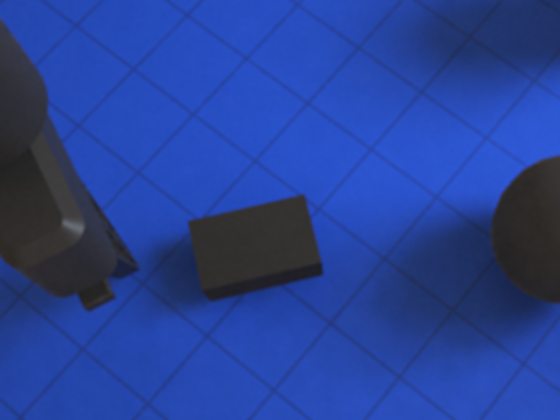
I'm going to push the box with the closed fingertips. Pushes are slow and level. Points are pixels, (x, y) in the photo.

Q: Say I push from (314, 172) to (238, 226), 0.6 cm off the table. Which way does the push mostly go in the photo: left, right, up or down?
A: left

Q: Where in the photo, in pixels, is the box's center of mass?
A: (256, 248)

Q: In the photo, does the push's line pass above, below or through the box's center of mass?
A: Above it

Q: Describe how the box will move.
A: It slides, and turns counterclockwise by about 10° (seen from above).
